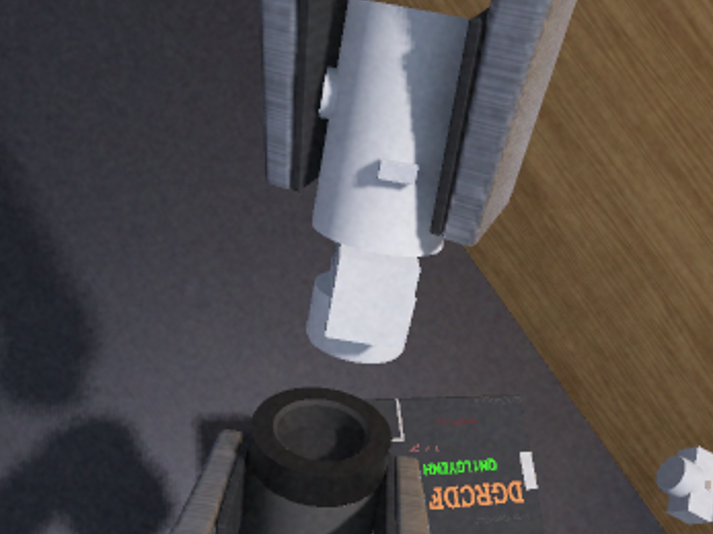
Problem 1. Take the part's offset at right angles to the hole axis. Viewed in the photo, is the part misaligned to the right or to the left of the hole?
Right
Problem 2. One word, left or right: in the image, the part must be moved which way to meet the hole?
left
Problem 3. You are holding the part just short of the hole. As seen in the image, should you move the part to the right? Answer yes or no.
No
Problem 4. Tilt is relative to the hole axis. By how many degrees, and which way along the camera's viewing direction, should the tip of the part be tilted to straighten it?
7° away from the camera
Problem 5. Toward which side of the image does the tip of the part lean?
Left
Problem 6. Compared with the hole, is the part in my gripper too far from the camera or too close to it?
It's too close to the camera.
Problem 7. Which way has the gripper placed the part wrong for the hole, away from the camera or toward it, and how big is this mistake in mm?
Toward the camera, 5 mm.
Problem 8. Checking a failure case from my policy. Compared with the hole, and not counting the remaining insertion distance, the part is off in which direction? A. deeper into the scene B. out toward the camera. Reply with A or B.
B
